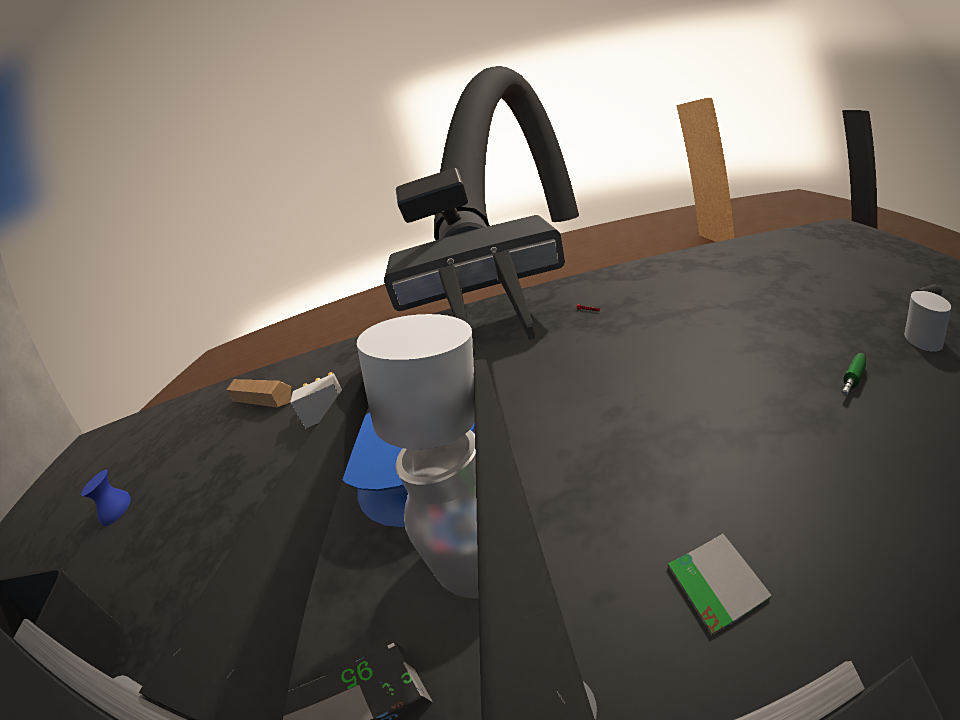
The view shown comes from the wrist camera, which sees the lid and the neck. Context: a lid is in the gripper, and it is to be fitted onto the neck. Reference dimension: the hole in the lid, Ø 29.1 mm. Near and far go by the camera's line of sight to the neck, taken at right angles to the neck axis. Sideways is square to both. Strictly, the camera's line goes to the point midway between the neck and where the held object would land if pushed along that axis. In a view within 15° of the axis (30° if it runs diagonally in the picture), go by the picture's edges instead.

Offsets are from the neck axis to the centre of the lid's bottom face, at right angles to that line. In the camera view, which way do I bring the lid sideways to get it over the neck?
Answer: To the left
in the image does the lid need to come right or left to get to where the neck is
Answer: left
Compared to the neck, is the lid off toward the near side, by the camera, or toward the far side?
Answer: Toward the far side, 3 mm.
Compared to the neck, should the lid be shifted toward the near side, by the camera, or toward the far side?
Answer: Toward the near side, 3 mm.
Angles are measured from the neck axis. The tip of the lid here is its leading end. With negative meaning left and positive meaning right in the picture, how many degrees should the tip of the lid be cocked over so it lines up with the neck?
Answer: 13°
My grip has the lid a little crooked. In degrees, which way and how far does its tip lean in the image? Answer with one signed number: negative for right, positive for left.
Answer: 13°
